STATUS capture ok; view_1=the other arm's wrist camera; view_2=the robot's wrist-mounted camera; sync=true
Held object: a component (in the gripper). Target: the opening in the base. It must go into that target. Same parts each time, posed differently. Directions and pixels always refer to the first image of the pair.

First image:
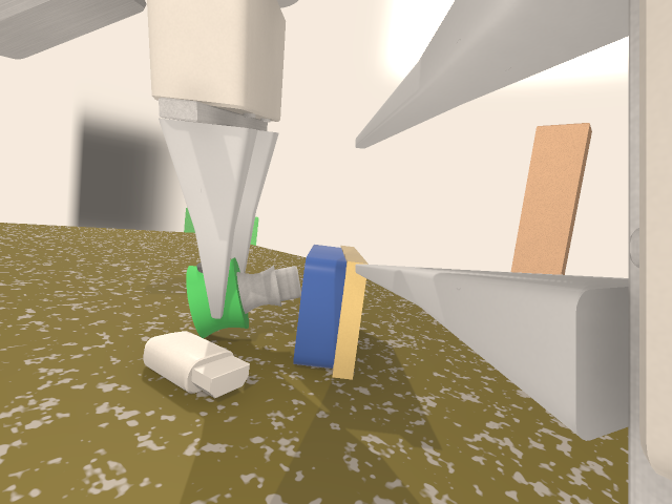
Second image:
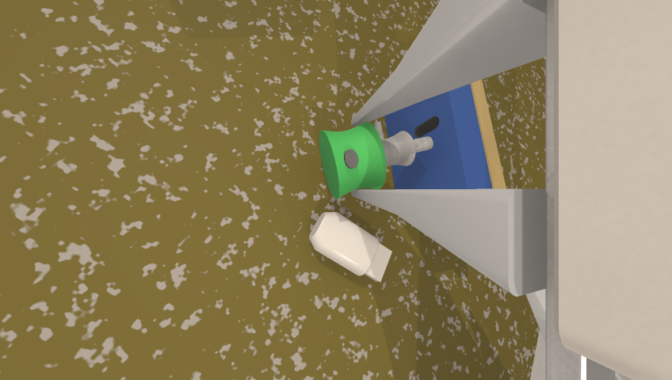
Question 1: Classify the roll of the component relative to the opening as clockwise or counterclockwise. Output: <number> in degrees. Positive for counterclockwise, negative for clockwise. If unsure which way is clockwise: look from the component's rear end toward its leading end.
-12

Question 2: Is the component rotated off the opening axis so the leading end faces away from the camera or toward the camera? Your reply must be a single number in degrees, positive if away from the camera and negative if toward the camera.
7

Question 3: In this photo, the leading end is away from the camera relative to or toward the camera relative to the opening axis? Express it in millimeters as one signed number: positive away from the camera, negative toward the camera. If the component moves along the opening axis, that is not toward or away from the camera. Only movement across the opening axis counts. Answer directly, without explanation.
-10.4

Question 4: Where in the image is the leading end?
(299, 281)

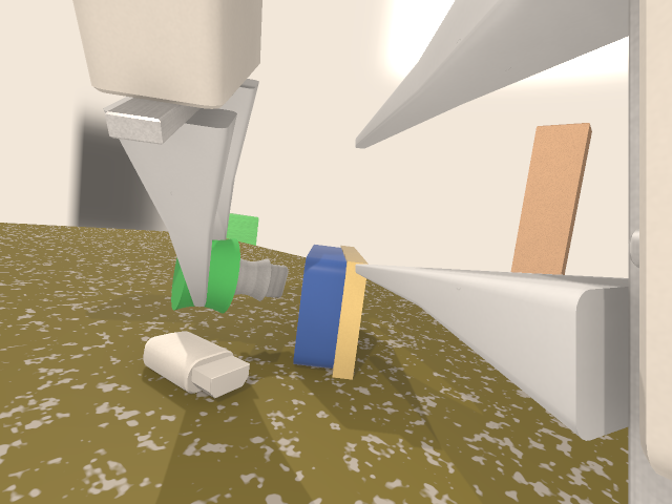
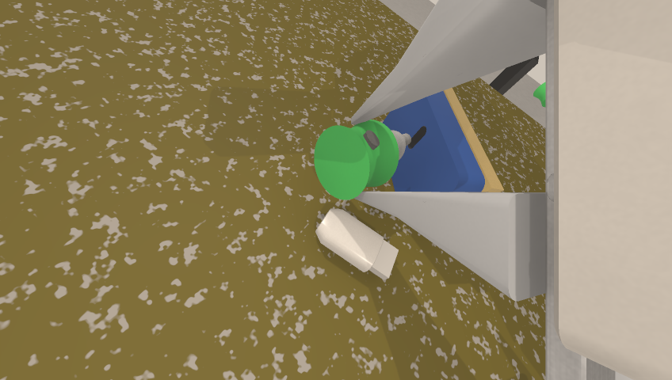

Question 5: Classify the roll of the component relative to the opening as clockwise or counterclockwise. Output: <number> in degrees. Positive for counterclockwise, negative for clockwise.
-5

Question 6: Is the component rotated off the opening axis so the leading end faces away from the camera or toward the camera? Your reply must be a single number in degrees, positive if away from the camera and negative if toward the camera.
31

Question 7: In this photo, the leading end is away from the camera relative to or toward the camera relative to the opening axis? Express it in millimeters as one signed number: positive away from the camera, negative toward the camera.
-6.0

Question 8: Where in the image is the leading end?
(283, 282)

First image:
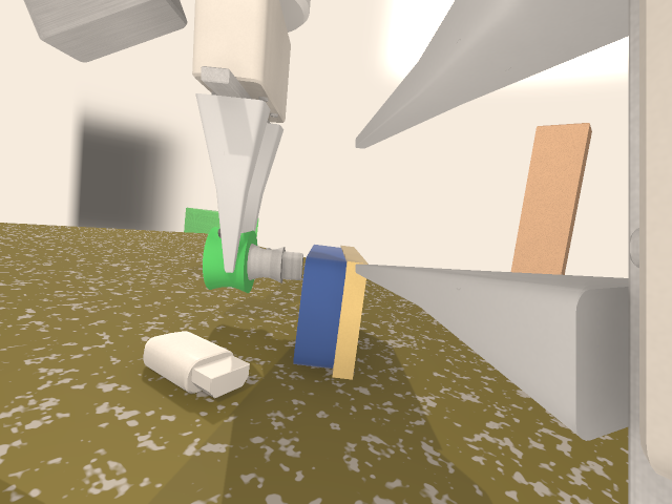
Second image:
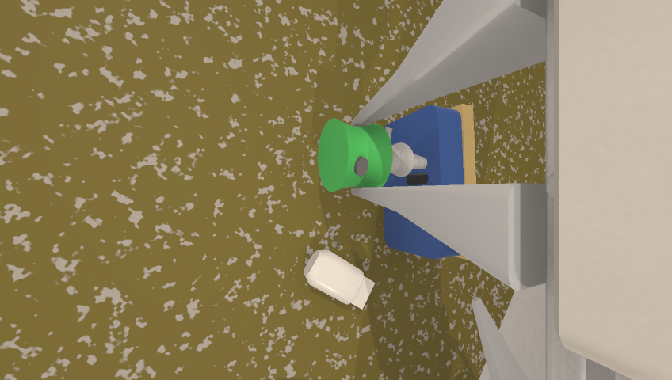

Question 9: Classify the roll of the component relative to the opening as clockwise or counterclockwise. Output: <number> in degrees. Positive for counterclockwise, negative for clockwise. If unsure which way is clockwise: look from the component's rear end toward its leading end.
-24

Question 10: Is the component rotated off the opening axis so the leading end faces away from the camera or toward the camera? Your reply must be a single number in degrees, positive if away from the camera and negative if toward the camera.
0

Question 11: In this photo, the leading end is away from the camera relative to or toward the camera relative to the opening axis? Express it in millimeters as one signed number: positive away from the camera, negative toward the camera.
9.6

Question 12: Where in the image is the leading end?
(302, 267)

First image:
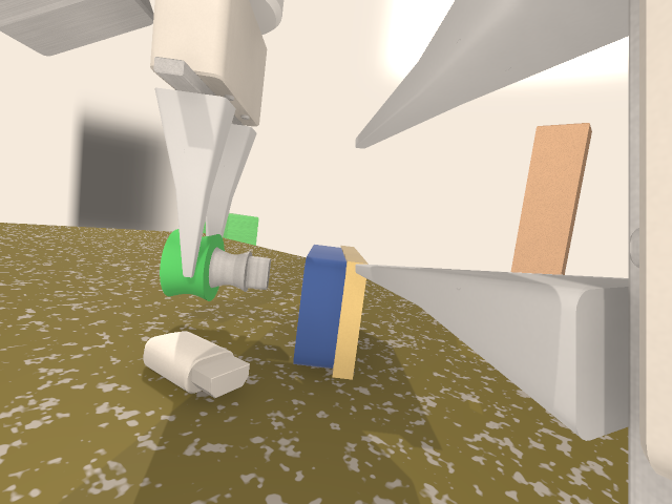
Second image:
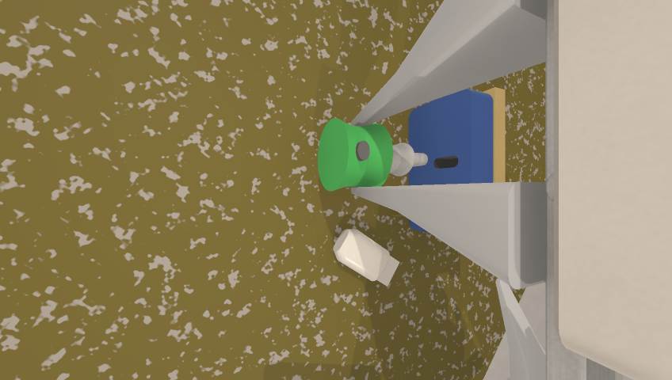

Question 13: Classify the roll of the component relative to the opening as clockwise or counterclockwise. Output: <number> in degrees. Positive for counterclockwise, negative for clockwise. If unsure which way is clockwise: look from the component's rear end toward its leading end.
0

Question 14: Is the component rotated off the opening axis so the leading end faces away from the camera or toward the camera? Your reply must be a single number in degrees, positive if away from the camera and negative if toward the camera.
0

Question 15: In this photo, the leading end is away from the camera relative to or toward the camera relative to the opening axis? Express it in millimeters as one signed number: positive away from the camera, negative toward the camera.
0.0

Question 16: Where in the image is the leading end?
(268, 274)

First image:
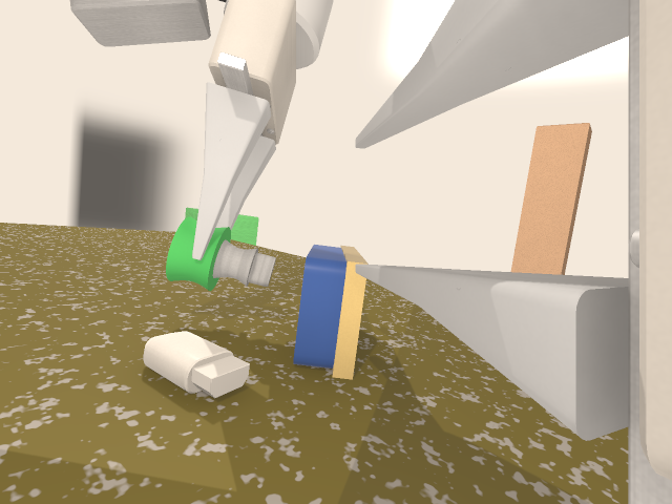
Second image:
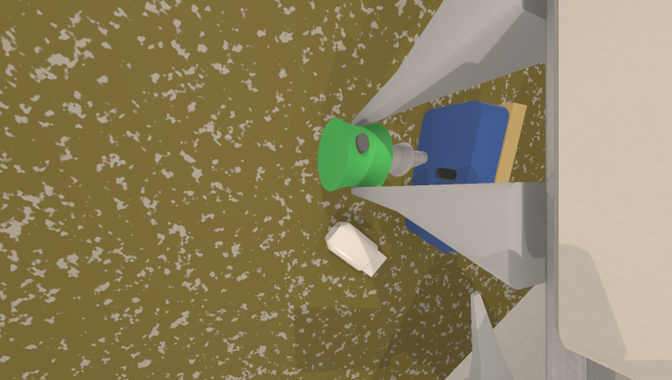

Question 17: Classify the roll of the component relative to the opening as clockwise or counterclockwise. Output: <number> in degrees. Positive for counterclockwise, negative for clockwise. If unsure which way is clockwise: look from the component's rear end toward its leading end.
22

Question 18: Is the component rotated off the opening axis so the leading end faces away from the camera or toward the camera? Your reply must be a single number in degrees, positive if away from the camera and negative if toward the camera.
4

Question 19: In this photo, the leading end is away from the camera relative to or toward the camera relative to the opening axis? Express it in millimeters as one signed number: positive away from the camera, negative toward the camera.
5.8

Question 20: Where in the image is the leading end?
(271, 272)

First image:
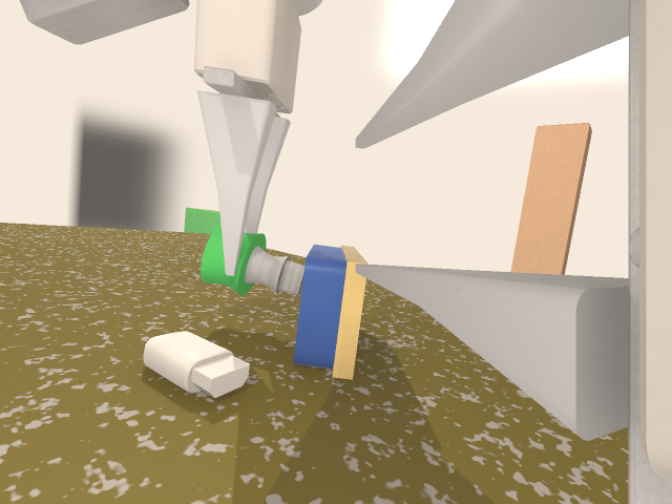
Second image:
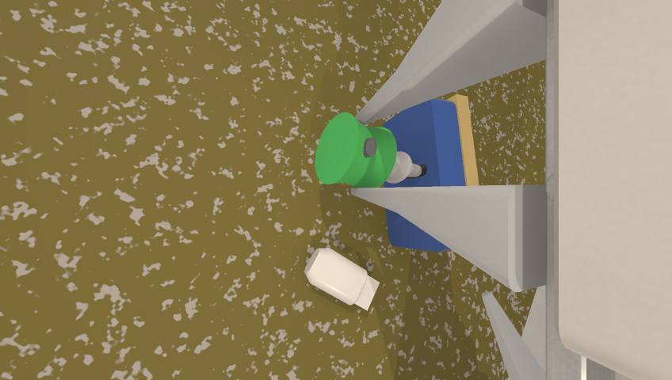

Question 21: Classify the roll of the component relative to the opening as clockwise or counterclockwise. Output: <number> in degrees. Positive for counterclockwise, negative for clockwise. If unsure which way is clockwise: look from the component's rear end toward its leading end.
-8

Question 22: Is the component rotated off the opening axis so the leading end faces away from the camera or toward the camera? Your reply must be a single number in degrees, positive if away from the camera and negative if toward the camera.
-7

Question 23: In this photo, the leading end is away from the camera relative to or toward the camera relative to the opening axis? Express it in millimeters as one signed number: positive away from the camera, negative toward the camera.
0.8

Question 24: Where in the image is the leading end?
(302, 281)
